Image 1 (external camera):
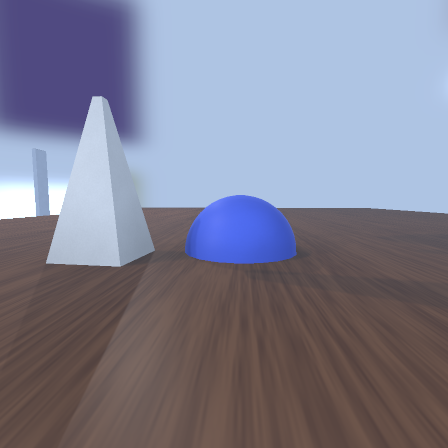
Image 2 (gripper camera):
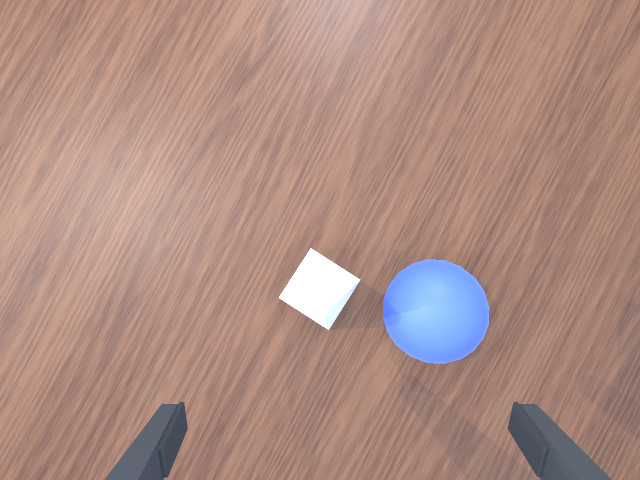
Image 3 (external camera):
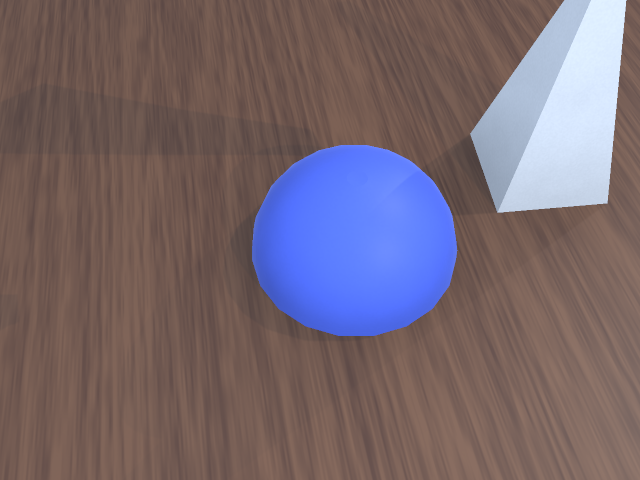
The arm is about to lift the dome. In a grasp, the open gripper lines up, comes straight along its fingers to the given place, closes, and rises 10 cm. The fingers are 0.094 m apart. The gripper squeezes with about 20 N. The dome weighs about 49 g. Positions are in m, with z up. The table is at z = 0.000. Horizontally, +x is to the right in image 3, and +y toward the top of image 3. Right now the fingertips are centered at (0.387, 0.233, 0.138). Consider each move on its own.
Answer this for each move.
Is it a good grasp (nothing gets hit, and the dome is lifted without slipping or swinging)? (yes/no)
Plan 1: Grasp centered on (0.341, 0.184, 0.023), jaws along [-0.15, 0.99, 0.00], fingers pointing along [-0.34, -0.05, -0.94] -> no
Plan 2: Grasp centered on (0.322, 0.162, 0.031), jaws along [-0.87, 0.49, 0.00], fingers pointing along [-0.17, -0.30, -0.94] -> no
